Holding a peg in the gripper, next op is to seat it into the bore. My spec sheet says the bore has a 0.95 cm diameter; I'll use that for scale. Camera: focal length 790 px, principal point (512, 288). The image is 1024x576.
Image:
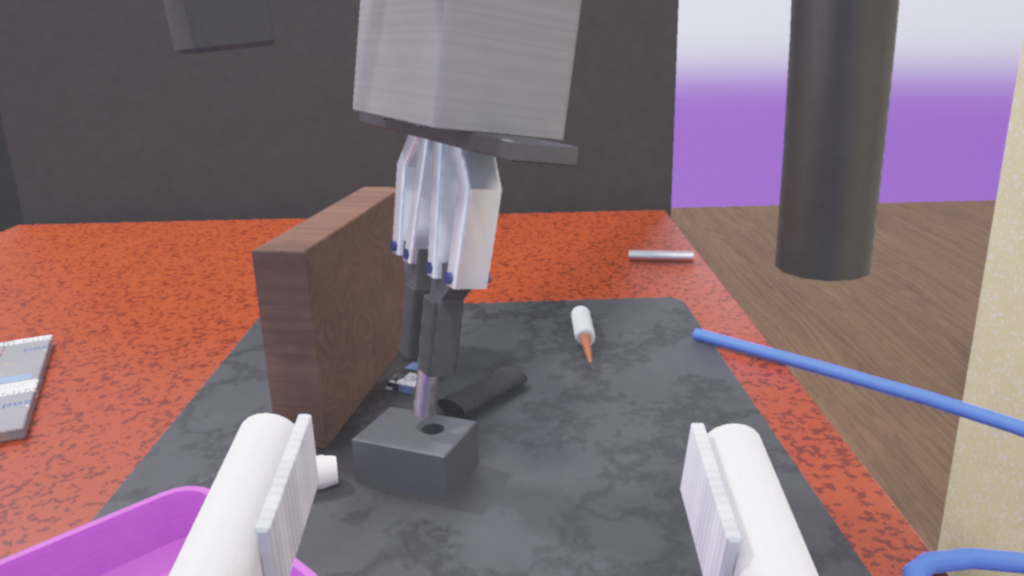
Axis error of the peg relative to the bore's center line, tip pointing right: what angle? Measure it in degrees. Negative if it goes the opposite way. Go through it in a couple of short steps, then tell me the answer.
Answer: Tip at (424, 413)
10 mm back along its center line: (426, 389)
If it were straight, that would be at (422, 390)
The difference has a component of 3.8 px right
At about 2.51 px/mm, that's 3.8 / 2.51 = 1.5 mm
Its rear end leans asin(1.5 / 10) = 9° that way, so its tip points left
Answer: -9
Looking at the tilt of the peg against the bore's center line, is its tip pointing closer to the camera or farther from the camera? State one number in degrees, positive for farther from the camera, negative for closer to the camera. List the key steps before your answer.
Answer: If it were straight, the peg would be seen about 63° from end-on
It's seen about 67° from end-on
Its rear end leans 67 - 63 = 4° farther from the camera, so its tip points closer to the camera
Answer: -4
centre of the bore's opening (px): (432, 429)
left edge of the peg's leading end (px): (413, 412)
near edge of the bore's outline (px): (433, 434)
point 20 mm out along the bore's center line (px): (429, 384)
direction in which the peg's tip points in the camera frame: [-0.12, 0.97, 0.23]
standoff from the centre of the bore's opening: 8.2 mm
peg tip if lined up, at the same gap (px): (431, 410)
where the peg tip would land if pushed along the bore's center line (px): (425, 431)
